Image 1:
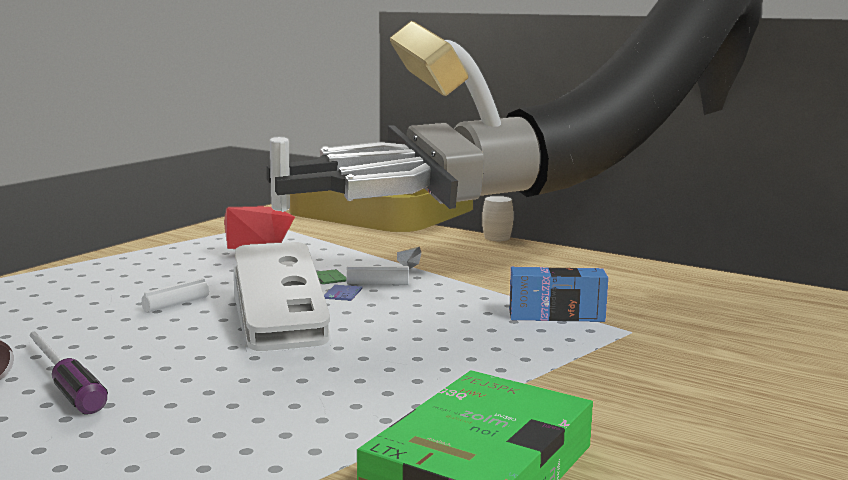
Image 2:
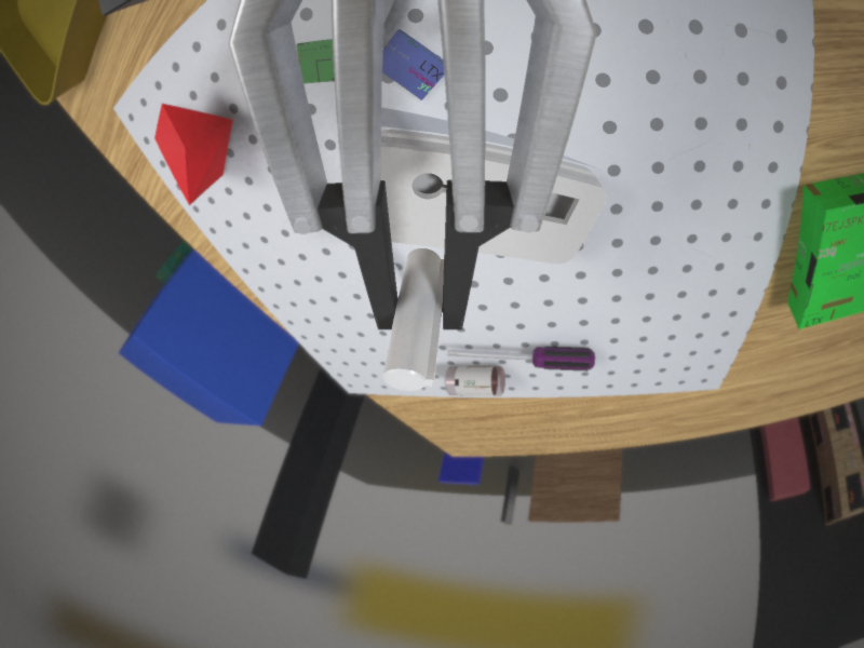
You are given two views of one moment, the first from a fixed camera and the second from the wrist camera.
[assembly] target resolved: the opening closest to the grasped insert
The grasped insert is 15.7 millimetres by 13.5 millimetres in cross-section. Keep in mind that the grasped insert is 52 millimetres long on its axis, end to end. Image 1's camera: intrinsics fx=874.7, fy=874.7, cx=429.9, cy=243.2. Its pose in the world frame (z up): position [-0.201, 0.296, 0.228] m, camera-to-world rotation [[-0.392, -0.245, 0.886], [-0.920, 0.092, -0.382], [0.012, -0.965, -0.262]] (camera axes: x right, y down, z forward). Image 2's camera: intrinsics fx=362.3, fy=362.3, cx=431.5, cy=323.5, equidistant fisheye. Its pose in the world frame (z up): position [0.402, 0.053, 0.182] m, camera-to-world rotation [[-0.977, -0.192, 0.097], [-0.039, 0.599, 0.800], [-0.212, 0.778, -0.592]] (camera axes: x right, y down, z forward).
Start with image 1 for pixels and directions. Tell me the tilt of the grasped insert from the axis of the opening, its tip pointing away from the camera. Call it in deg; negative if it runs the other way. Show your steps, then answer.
If it were straight, the grasped insert would be seen about 65° from end-on
It's seen about 71° from end-on
Its tail end leans 71 - 65 = 6° further from the camera, so its tip points nearer to the camera
Answer: -6
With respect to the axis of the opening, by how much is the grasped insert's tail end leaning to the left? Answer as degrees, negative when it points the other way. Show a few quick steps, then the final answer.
Tip at (280, 208)
50 mm back along its center line: (279, 142)
If it were straight, that would be at (280, 144)
The difference has a component of 1.0 px to the left
At about 1.41 px/mm, that's 1.0 / 1.41 = 0.7 mm
Its tail end leans asin(0.7 / 50) = 1° that way, so its tip points to the right
Answer: 1
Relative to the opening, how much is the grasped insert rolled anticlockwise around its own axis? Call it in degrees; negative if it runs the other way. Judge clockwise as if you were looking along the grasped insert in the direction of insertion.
9
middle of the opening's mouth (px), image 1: (288, 260)
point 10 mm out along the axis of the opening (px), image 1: (288, 249)
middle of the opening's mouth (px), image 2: (427, 186)
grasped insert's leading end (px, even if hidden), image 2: (424, 260)
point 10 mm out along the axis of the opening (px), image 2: (427, 198)
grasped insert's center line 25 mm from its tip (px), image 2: (415, 310)
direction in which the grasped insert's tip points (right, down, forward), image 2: [0.10, -0.80, 0.59]
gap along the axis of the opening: 44.4 mm
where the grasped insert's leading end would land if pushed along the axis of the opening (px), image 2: (425, 195)
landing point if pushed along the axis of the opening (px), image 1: (281, 260)
